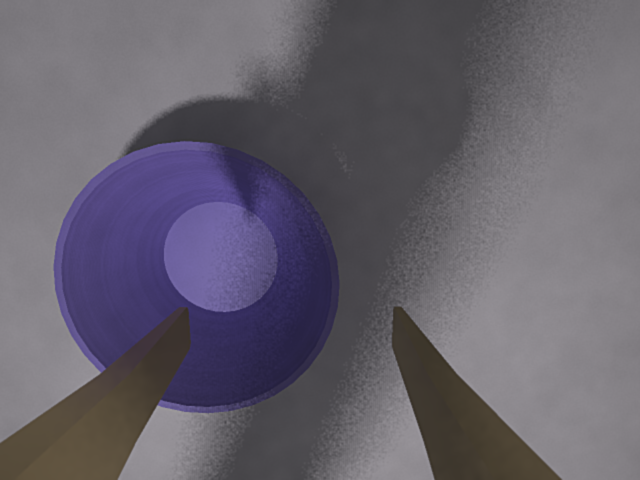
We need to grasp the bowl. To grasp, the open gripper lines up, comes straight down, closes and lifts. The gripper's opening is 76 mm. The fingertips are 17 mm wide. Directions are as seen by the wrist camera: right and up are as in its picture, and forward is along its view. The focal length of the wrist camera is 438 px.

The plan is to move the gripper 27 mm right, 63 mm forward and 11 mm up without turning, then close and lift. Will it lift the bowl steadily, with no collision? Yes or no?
No

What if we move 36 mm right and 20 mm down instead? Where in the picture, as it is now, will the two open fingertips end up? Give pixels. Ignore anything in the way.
[285, 378] and [488, 378]

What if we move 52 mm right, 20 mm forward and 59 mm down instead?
[327, 457] and [507, 457]

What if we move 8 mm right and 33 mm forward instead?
[229, 311] and [398, 311]

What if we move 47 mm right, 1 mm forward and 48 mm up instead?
[315, 199] and [516, 199]

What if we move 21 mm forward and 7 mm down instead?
[204, 332] and [384, 332]

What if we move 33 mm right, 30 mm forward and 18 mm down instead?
[283, 352] and [454, 352]

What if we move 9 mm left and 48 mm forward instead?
[200, 305] and [357, 305]

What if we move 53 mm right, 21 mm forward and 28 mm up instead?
[331, 249] and [510, 249]
